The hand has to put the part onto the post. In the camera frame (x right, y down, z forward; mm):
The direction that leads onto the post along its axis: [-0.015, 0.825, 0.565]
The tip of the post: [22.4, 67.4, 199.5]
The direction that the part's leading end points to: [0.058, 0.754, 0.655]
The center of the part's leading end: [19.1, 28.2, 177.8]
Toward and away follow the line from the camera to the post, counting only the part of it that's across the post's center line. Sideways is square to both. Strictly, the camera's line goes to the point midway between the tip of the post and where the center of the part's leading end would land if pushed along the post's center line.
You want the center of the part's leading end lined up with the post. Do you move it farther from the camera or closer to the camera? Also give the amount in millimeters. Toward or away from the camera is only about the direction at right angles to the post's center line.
3.5 mm closer

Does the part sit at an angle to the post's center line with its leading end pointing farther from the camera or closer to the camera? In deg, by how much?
7° farther

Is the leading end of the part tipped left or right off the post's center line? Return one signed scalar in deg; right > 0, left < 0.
3

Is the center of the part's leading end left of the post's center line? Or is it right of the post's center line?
Left
